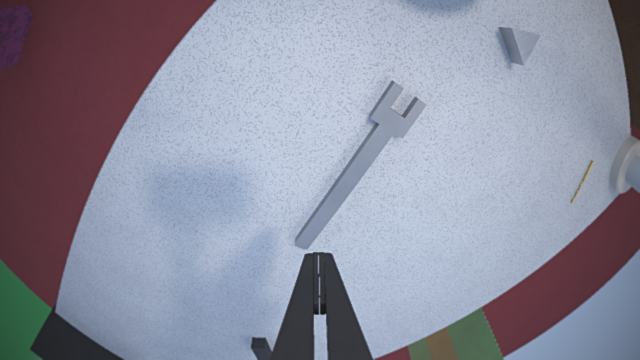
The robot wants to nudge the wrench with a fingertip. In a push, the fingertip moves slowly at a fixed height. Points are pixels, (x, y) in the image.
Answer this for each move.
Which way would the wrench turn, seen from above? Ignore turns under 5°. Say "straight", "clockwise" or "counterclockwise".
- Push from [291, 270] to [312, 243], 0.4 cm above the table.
straight
